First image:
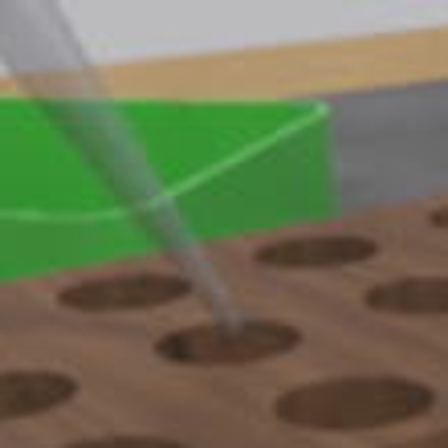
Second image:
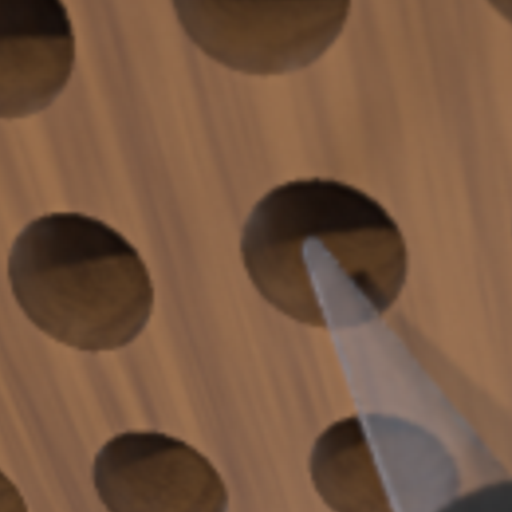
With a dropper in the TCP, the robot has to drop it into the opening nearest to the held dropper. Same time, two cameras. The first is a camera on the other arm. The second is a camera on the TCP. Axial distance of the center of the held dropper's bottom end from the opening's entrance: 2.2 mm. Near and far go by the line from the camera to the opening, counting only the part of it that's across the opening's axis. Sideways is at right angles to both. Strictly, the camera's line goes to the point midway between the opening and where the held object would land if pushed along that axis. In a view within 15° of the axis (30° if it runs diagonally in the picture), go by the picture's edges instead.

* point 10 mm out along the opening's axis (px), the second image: [297, 307]
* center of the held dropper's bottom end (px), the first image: [235, 328]
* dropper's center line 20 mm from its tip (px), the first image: [142, 195]
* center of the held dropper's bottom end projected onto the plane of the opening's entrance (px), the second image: [317, 237]
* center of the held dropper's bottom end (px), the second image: [312, 247]
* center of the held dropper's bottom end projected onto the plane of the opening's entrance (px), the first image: [237, 346]
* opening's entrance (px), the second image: [323, 255]
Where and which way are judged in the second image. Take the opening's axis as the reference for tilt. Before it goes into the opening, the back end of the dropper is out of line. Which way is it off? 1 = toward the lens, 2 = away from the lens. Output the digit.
1
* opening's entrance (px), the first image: [228, 342]
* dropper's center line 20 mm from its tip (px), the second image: [362, 338]
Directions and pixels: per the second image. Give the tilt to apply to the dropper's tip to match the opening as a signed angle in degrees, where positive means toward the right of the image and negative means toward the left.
+23°
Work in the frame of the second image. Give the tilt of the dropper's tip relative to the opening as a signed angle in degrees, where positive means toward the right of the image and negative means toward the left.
-23°
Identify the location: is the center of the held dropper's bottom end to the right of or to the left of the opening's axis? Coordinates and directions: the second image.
left
